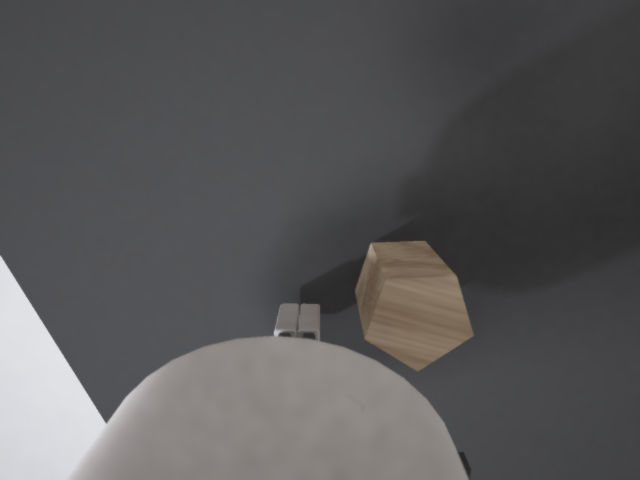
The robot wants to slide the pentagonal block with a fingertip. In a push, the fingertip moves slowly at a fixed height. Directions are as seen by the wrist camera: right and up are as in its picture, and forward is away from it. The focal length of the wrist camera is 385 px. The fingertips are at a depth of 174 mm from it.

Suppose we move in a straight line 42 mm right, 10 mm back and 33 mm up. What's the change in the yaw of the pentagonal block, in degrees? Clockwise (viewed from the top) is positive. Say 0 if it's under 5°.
46
